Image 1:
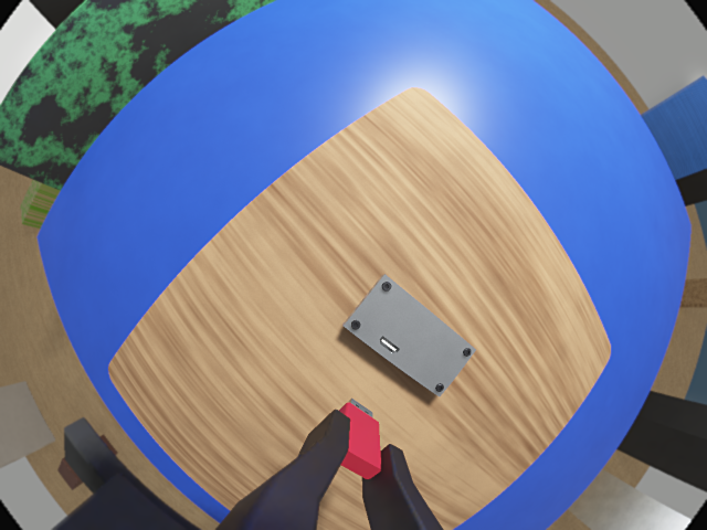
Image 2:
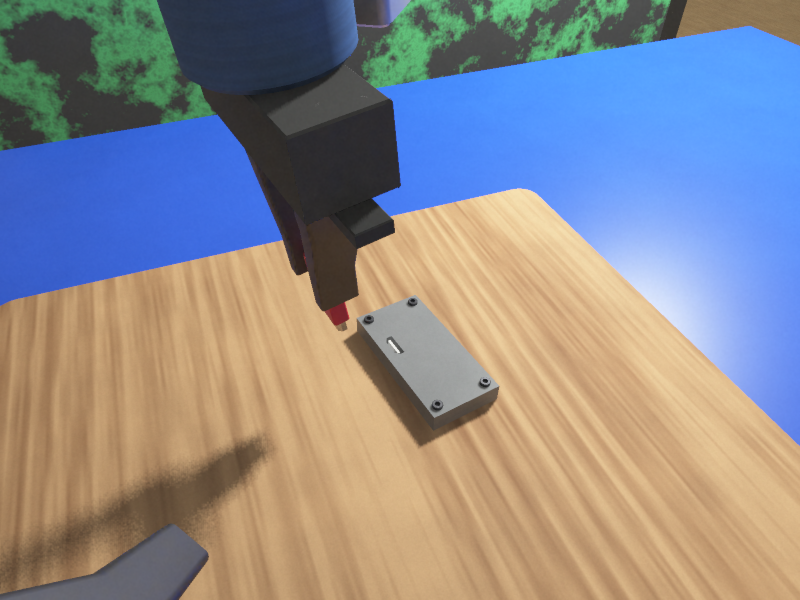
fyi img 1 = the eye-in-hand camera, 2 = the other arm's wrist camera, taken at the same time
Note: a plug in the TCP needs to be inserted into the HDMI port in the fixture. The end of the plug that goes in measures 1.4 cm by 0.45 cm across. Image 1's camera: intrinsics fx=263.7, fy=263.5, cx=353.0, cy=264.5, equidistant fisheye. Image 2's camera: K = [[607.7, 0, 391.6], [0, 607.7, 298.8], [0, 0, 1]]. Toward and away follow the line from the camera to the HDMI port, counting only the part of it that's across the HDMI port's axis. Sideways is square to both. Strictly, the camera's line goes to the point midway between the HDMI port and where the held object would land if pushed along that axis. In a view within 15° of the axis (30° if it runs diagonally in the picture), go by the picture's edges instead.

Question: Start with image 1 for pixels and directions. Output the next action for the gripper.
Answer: Tilt the plug's back end 8° right and 4° closer to the camera, pivoting on its tip. Shift the plug 29.4 mm right and 16.1 mm closer to the camera. Then slide it straight in.
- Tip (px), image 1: (359, 407)
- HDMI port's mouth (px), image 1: (389, 345)
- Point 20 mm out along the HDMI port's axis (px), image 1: (395, 353)
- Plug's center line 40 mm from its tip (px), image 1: (355, 458)
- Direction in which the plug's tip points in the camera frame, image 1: [0.06, -0.03, 1.00]
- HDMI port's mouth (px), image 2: (394, 345)
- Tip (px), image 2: (337, 323)
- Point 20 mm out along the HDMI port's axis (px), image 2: (394, 320)
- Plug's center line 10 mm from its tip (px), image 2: (333, 309)
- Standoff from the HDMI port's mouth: 34.3 mm
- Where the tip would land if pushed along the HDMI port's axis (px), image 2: (341, 367)
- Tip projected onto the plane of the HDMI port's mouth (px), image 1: (355, 384)
